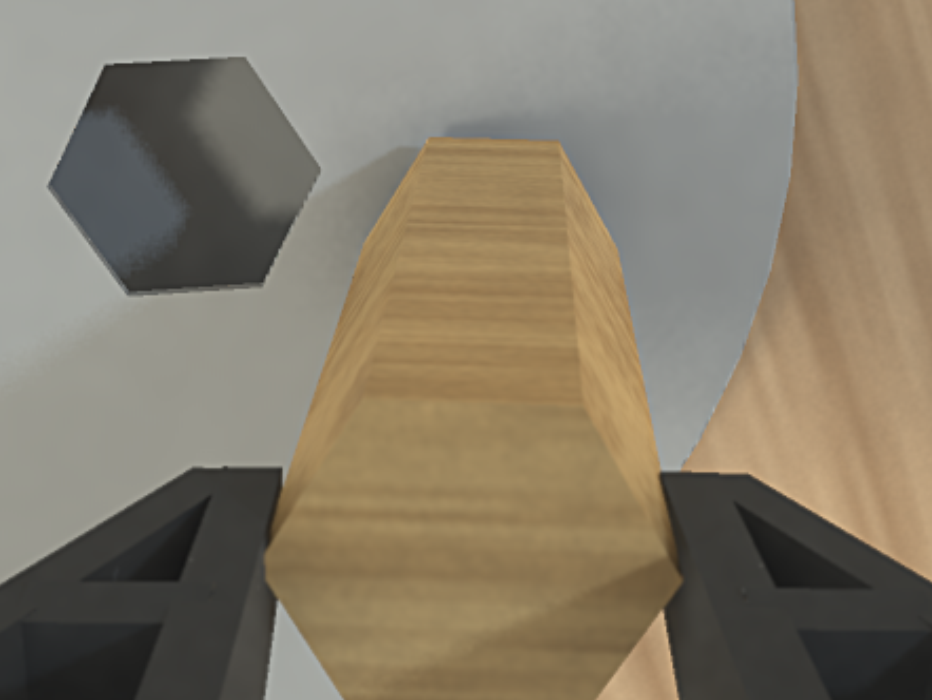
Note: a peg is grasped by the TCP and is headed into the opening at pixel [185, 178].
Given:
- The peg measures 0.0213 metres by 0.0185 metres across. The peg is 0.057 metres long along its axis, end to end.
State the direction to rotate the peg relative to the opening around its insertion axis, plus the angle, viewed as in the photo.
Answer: counterclockwise, 3°
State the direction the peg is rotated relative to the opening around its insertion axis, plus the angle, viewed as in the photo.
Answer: clockwise, 3°
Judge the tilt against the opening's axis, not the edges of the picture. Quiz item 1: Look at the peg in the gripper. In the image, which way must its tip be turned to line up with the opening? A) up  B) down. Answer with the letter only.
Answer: B
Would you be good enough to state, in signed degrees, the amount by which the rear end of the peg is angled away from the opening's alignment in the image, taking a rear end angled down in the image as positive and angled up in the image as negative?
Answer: +3°
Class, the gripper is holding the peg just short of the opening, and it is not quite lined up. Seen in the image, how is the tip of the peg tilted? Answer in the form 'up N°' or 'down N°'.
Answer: up 3°
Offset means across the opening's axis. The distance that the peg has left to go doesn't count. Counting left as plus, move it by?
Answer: 25.3 mm
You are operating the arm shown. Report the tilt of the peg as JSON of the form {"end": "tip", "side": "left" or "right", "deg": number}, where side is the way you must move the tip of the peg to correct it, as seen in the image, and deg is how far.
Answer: {"end": "tip", "side": "left", "deg": 9}
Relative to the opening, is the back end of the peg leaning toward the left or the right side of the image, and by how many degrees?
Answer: Toward the left side, 9 degrees
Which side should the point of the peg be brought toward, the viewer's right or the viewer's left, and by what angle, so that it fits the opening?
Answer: The viewer's left, 9°
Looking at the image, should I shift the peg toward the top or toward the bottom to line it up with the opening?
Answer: Shift it toward the top of the image.
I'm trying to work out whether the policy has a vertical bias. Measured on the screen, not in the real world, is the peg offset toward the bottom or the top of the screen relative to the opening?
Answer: Bottom
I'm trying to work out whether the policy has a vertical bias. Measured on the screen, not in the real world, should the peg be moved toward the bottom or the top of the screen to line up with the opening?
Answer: Top
